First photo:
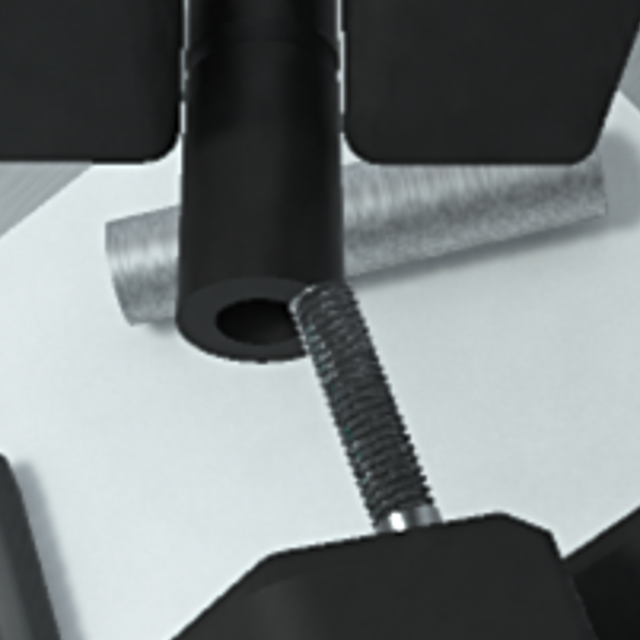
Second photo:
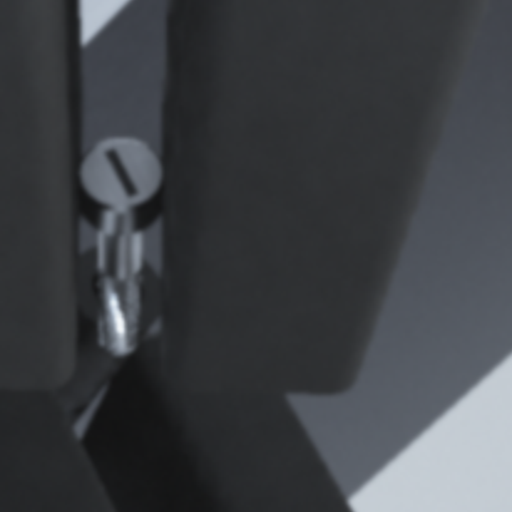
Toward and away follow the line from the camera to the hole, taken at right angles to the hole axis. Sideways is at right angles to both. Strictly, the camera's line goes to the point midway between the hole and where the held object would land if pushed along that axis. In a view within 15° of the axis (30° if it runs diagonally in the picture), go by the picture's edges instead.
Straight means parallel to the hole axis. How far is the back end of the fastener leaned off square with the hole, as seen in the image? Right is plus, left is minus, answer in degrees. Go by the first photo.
18.6°
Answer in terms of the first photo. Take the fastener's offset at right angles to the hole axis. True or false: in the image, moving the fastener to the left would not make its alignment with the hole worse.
True
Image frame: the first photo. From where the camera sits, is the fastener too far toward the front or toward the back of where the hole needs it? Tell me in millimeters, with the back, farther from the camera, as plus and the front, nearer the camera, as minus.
-4.8 mm
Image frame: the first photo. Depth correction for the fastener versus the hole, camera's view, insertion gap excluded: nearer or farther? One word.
farther
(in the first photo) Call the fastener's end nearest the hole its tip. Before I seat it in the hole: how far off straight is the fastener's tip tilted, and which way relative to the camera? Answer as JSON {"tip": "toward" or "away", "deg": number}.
{"tip": "toward", "deg": 8.2}
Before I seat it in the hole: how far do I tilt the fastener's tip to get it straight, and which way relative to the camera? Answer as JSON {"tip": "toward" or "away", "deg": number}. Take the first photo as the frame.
{"tip": "away", "deg": 8.2}
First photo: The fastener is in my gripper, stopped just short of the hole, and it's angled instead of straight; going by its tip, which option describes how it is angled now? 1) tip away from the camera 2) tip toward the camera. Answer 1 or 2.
2
